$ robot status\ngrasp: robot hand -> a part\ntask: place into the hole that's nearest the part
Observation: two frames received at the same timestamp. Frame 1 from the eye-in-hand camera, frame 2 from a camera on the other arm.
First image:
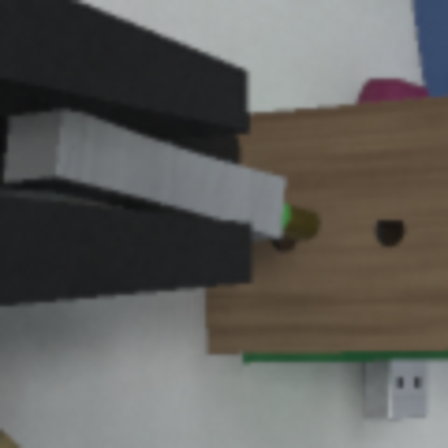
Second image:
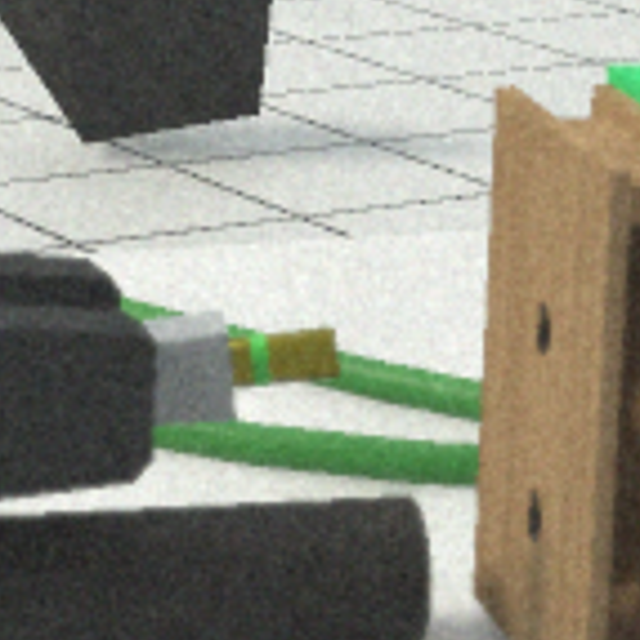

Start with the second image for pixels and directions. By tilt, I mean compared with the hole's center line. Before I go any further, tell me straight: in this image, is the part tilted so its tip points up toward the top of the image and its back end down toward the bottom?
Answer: Yes
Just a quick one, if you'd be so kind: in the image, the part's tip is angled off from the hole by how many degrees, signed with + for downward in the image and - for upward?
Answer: -4.7°
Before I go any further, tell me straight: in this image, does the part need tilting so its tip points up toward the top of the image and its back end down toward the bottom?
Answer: No
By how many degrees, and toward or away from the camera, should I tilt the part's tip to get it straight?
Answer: 10.2 degrees, away from the camera.
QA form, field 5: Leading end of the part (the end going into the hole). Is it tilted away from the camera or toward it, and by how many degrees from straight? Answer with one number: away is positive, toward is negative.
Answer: -10.2°
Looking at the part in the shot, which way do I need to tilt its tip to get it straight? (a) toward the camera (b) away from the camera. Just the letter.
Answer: b
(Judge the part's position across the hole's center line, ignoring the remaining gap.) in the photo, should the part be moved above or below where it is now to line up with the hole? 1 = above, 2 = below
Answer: 1
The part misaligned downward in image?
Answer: Yes
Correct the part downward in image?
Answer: No
